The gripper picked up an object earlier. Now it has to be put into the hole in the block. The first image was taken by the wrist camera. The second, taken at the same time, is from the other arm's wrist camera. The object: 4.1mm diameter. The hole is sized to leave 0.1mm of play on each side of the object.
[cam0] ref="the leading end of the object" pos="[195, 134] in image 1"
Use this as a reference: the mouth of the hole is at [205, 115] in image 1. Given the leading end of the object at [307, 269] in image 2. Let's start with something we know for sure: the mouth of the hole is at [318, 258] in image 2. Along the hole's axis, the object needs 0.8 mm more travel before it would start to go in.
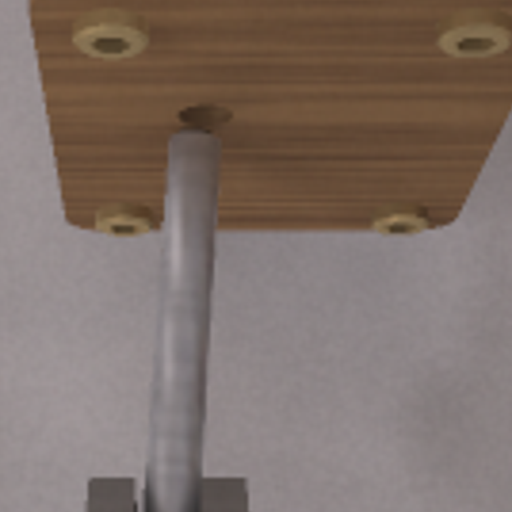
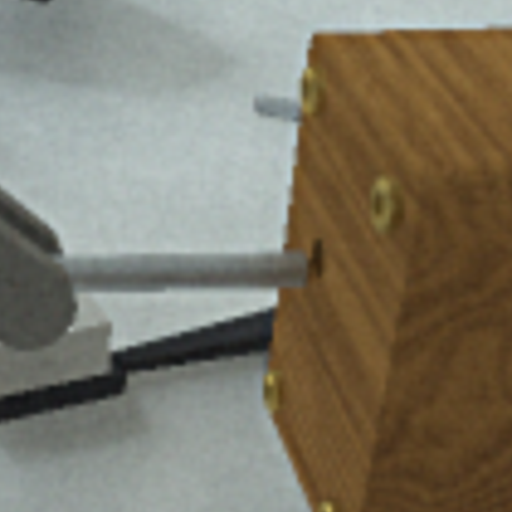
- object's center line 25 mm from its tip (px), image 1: [175, 452]
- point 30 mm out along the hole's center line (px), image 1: [210, 507]
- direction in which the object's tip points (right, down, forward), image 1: [0.06, -0.92, 0.38]
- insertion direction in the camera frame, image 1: [-0.01, -0.92, 0.38]
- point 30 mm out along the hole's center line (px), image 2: [50, 274]
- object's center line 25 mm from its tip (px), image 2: [85, 274]
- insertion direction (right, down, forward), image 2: [0.98, -0.08, 0.20]
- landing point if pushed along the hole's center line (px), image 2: [314, 269]
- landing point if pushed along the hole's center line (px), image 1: [195, 124]

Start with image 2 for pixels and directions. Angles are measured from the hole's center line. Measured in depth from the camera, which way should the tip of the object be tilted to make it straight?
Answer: Away from the camera

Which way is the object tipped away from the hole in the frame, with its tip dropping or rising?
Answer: dropping

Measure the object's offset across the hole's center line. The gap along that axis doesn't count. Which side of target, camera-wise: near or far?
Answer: Far.

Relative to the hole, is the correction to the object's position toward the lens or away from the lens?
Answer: Toward the lens
